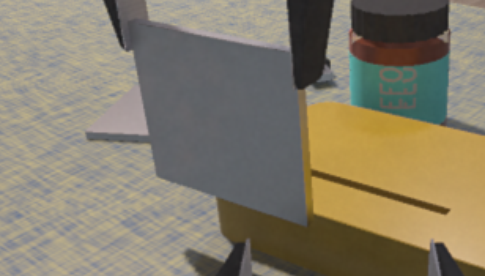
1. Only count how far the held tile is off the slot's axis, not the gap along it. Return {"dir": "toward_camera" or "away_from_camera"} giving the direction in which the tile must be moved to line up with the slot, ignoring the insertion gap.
{"dir": "away_from_camera"}

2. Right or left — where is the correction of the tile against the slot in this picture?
Right
